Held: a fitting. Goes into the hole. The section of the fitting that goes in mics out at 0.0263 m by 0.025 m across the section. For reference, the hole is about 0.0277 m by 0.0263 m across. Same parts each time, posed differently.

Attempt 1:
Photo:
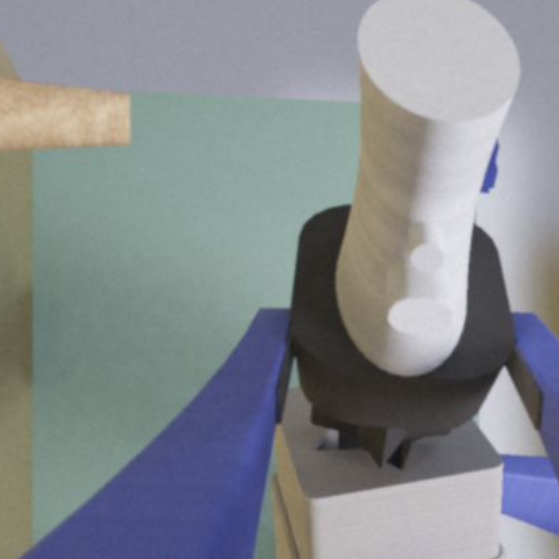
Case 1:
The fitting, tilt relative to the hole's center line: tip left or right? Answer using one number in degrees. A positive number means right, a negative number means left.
-6.6
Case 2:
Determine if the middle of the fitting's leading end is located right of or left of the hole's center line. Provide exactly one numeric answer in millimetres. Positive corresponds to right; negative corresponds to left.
0
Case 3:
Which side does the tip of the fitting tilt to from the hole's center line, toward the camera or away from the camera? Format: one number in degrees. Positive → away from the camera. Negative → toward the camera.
16.7
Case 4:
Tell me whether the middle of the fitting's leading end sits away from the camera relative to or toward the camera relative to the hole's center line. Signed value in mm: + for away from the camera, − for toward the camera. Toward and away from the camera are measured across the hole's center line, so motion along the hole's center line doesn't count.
-2
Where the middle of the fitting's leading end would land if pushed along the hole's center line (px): (380, 431)
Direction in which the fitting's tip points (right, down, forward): [-0.06, 0.78, 0.62]

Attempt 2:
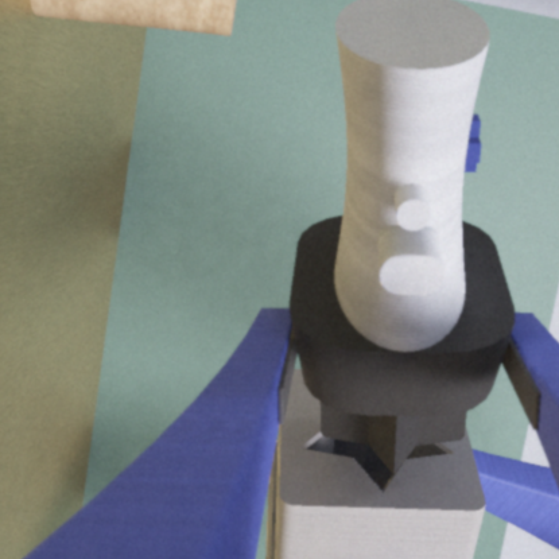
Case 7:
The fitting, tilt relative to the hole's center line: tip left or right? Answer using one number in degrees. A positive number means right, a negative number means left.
4.4
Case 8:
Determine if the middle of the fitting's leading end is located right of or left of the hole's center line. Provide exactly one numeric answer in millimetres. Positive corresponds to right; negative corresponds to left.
3
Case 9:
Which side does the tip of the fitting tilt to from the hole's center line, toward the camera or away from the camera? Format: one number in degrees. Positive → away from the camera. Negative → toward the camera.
0.7
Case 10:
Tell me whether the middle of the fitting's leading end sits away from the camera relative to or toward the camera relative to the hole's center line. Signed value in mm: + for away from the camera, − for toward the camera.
-3
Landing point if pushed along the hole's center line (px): (387, 446)
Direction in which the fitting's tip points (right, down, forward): [0.01, 0.86, 0.51]

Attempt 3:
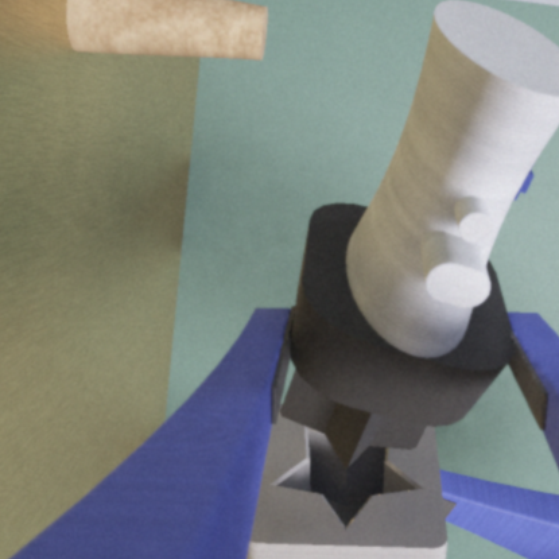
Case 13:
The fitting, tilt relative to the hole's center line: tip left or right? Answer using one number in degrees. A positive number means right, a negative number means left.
-17.2
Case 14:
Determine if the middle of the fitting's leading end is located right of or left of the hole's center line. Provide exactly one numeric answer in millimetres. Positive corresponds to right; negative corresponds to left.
0
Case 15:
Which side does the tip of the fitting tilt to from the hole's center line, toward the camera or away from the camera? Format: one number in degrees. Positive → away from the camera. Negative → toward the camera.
0.4
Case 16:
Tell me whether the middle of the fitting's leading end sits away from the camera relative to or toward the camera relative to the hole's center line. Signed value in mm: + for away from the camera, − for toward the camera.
-2
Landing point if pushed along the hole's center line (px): (346, 476)
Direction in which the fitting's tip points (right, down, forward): [-0.29, 0.82, 0.50]

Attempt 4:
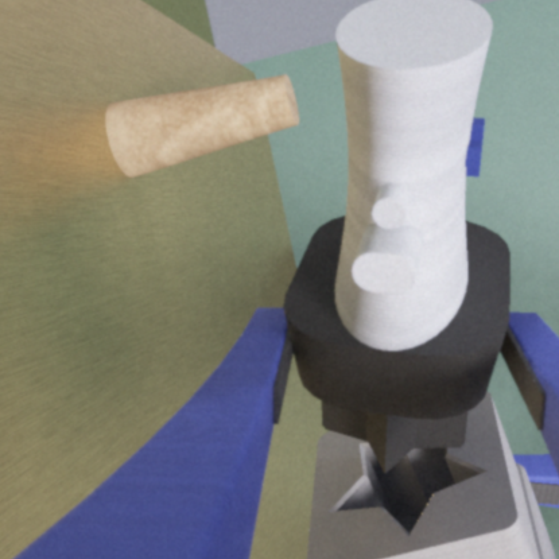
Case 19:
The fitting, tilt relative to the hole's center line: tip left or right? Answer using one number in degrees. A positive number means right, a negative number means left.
-19.5
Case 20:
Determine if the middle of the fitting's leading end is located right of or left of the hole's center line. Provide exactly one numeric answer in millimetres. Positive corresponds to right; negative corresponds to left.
2
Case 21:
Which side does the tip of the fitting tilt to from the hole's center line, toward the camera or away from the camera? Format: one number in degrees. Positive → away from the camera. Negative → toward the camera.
9.3
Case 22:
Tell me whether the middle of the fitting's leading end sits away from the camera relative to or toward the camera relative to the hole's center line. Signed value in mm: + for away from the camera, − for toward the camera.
6
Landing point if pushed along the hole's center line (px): (406, 451)
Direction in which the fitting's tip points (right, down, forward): [0.01, 0.86, 0.51]
